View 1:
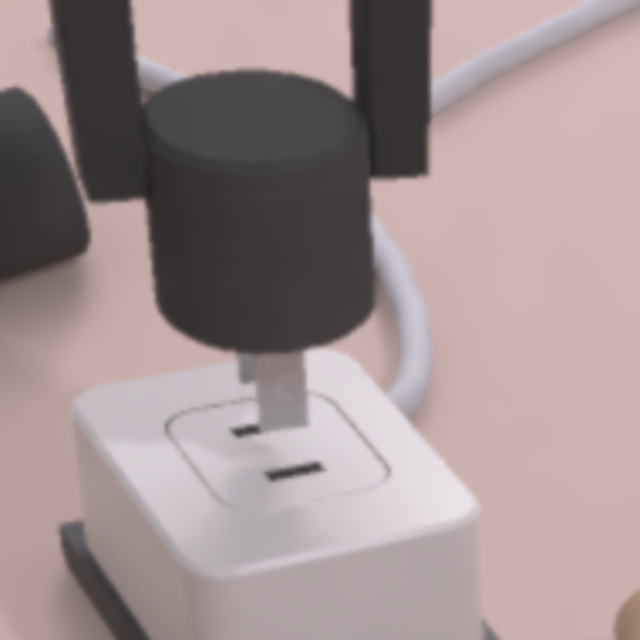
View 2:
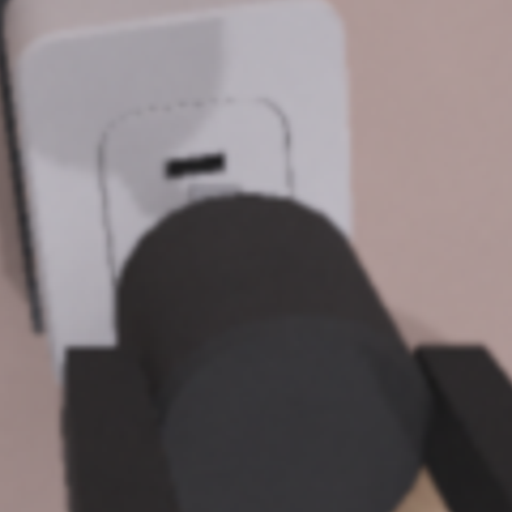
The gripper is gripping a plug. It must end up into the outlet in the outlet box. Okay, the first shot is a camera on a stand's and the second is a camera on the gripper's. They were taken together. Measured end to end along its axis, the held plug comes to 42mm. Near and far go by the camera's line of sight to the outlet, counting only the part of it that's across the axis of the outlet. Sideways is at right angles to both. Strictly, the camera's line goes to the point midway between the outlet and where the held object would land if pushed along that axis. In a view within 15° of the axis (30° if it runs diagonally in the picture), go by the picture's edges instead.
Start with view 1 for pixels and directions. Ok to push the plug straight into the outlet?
Not yet. Twist the plug 9° counterclockwise, as seen from its back end. Then slide it straight in.
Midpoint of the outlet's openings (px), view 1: (277, 449)
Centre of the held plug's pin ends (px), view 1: (273, 404)
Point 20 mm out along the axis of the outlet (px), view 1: (267, 316)
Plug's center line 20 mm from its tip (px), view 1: (263, 271)
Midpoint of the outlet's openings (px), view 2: (198, 211)
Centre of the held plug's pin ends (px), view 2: (208, 234)
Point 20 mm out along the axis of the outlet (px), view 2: (231, 289)
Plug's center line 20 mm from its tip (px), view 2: (242, 323)
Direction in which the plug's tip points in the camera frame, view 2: [-0.01, -0.41, 0.91]
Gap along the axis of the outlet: 6.8 mm
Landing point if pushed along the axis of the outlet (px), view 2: (198, 209)
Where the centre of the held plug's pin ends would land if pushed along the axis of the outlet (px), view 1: (276, 448)
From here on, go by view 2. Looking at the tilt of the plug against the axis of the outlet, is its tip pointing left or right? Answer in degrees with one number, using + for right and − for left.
+1
